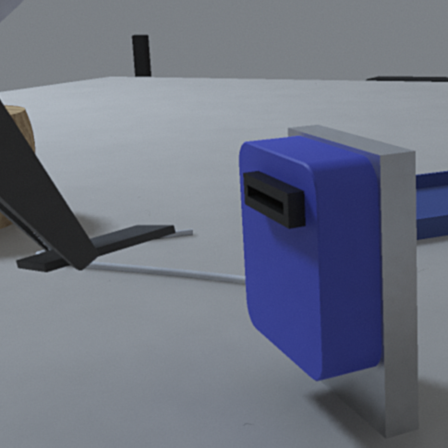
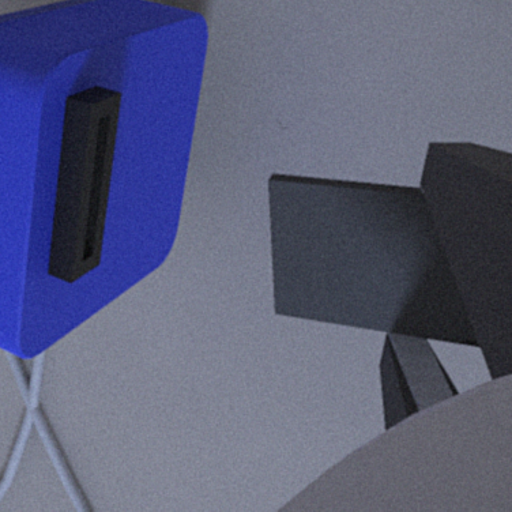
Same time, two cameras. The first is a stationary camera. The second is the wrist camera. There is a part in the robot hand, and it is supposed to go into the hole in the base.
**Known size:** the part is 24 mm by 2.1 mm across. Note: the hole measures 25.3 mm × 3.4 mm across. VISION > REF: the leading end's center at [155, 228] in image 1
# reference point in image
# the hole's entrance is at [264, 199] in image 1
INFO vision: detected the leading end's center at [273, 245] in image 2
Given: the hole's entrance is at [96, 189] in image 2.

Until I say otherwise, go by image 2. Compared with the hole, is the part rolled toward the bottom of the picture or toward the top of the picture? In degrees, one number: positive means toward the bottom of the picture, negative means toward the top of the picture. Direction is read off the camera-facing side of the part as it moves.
11
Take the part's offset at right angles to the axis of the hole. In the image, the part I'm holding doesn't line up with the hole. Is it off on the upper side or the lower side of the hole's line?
upper
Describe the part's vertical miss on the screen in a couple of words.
Too far up
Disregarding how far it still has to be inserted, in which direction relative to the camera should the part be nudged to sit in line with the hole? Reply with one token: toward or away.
toward
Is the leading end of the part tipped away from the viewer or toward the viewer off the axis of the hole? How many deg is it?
0°
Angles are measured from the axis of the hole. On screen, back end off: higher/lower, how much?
Higher, 11°
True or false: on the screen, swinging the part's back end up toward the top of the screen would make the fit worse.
True
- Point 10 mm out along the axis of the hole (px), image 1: [229, 204]
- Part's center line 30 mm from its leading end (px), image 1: [38, 263]
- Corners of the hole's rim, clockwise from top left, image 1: [247, 184], [283, 202], [283, 215], [247, 196]
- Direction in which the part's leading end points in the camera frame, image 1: [0.79, -0.23, 0.57]
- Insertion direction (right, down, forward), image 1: [0.89, -0.12, 0.44]
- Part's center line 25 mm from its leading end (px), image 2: [447, 268]
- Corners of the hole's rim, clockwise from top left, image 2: [99, 118], [110, 113], [92, 255], [82, 262]
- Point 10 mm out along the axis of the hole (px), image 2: [149, 208]
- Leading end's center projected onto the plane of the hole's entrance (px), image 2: [107, 188]
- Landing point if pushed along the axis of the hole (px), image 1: [263, 212]
